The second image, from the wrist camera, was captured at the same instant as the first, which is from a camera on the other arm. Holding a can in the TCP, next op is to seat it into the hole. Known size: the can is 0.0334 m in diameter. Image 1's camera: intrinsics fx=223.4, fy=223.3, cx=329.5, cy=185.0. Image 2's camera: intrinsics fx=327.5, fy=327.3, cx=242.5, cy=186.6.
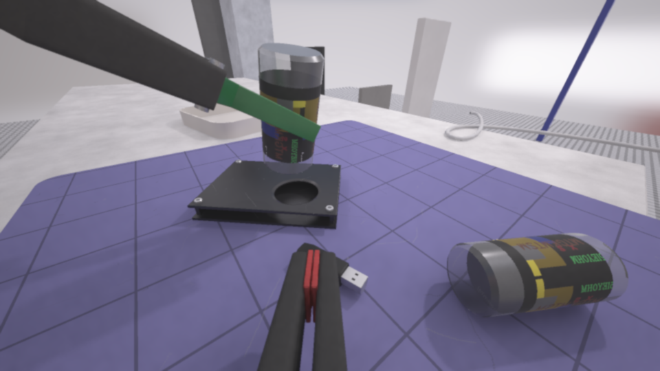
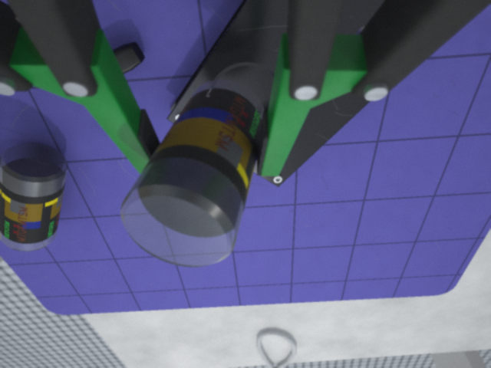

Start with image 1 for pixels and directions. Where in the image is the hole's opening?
(296, 190)
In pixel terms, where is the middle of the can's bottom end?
(288, 161)
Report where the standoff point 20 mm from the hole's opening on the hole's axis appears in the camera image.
(294, 168)
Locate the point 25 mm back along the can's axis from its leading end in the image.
(289, 128)
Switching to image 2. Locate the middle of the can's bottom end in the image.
(227, 115)
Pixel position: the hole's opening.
(246, 100)
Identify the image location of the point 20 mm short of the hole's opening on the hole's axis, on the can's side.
(247, 119)
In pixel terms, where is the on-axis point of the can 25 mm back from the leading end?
(213, 147)
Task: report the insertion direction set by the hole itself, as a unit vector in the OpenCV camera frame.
[-0.02, -0.64, 0.77]
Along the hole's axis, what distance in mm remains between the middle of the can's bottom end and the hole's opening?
31 mm
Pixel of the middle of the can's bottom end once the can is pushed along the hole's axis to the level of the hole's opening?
(228, 85)
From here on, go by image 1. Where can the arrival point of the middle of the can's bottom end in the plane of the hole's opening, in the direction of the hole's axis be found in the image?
(291, 198)
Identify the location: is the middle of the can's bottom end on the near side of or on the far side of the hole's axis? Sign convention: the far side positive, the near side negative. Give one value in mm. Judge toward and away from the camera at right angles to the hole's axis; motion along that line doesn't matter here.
-12
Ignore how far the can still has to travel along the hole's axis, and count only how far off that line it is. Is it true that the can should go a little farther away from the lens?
Yes
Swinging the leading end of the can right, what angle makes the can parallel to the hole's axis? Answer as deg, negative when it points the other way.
6
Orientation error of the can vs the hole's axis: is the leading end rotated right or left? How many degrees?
6° left
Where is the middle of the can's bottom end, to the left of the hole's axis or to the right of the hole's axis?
left
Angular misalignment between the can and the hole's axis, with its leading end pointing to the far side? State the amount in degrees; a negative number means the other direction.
10
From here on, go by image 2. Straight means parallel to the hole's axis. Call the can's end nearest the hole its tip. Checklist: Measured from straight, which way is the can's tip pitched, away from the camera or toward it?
The tip is pitched 2° toward the camera.
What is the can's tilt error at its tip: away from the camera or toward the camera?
The tip is off by 2° toward the camera.
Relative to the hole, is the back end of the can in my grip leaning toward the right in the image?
No
